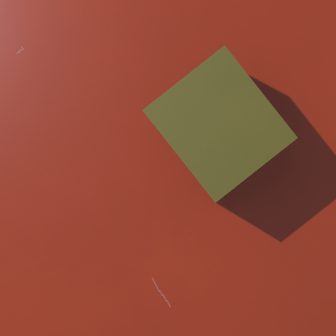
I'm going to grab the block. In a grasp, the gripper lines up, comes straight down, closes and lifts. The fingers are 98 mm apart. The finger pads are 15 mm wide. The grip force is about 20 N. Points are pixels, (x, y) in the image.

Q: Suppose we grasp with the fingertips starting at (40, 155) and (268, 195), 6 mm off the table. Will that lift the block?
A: No.
